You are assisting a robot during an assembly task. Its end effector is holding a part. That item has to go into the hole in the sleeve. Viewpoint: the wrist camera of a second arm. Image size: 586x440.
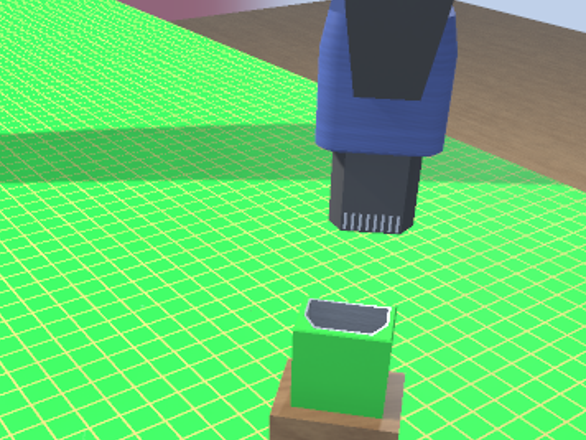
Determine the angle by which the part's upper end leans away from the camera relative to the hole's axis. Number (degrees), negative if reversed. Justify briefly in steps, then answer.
Lower end at (370, 221)
20 mm back along its center line: (380, 123)
If it were straight, that would be at (380, 123)
The difference has a component of 0.0 px further from the camera
At about 1.77 px/mm, that's 0.0 / 1.77 = 0.0 mm
Its upper end leans asin(0.0 / 20) = 0° that way
So: 0
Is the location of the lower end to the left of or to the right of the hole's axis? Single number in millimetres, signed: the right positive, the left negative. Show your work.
Lower end at (370, 221), hole at (346, 317)
Gap along the axis ≈ 23.1 mm
Pushed straight in, it lands at (361, 317)
Its miss has a component of 14.6 px to the right
Scale that way ≈ 4.48 px/mm
Offset = 14.6 / 4.48 = 3.3 mm
So: 3.3
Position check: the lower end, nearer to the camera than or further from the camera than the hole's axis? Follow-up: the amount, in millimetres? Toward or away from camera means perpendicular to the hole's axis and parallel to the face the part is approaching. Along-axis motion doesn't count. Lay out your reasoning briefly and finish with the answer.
Lower end at (370, 221), hole at (346, 317)
Gap along the axis ≈ 23.1 mm
Pushed straight in, it lands at (361, 317)
Its miss has a component of 1.1 px further from the camera
Scale that way ≈ 2.4 px/mm
Offset = 1.1 / 2.4 = 0.5 mm
So: Further, 0.5 mm
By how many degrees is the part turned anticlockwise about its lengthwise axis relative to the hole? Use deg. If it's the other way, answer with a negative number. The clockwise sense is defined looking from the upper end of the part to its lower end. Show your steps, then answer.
Across its lower end, its midline runs from (328, 219) to (413, 224)
Matched to the hole, that would run from (328, 217) to (412, 226)
So it's rolled about 5° anticlockwise
So: 5
